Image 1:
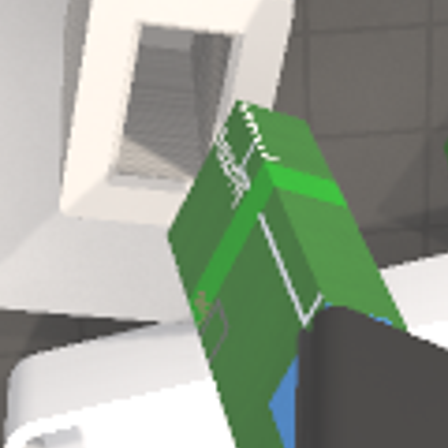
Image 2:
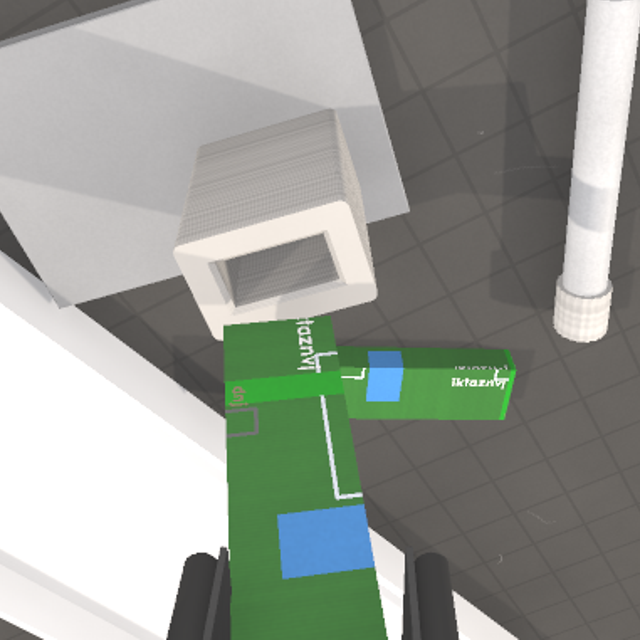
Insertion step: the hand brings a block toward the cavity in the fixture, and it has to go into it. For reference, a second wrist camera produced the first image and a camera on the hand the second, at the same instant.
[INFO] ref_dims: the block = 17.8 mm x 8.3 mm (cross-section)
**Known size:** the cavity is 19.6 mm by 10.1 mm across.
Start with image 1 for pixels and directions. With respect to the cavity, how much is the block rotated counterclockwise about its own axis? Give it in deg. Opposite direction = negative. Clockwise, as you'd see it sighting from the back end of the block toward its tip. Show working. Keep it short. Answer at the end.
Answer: Across its tip, its midline runs from (200, 166) to (268, 186)
Matched to the cavity, that would run from (197, 175) to (271, 177)
So it's rolled about 16° clockwise
Answer: -16
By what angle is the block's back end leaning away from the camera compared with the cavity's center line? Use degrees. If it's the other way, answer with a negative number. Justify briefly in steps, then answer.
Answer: Tip at (234, 176)
20 mm back along its center line: (278, 286)
If it were straight, that would be at (249, 291)
The difference has a component of 0.9 px towards the camera
At about 8.08 px/mm, that's 0.9 / 8.08 = 0.1 mm
Its back end leans asin(0.1 / 20) = 0° that way
Answer: 0
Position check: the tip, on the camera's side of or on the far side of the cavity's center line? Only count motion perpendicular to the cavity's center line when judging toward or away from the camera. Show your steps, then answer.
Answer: Image 1: tip at (234, 176), cavity at (173, 110)
Image 2: tip at (278, 336), cavity at (278, 274)
Let g be the gap along the axis, d the offset away from image 1's camera, and s the offset to the right in image 1
s ≈ 5.9 mm
In image 1 it looks 7.6 mm out along the axis: 0.53 g + 0.85 d - 0.02 s = 7.6
In image 2 it looks 0.3 mm across the axis (right is positive): -0.83 d + 0.56 s = 0.3
Solving: g = 8.8 mm, d = 3.6 mm
Answer: Far side
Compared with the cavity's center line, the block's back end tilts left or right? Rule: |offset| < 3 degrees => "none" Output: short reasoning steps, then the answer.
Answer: Tip at (234, 176)
20 mm back along its center line: (278, 286)
If it were straight, that would be at (249, 291)
The difference has a component of 30.0 px right
At about 10.22 px/mm, that's 30.0 / 10.22 = 2.9 mm
Its back end leans asin(2.9 / 20) = 8° that way, so its tip points left
Answer: Right
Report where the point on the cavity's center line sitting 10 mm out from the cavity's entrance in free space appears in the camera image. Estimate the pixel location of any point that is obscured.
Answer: (177, 161)
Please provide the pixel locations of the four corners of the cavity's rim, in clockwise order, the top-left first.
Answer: (142, 28), (234, 40), (203, 188), (115, 178)
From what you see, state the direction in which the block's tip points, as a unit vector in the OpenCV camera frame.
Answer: [-0.27, -0.47, 0.84]
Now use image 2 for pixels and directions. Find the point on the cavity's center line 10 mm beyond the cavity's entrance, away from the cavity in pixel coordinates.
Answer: (277, 308)
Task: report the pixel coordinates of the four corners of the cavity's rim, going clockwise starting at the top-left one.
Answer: (214, 266), (323, 235), (340, 282), (235, 310)
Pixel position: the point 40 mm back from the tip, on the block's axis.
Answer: (300, 557)
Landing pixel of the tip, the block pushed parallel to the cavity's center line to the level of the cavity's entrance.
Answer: (278, 306)
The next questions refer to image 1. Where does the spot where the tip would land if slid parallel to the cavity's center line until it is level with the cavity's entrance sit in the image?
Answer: (229, 132)
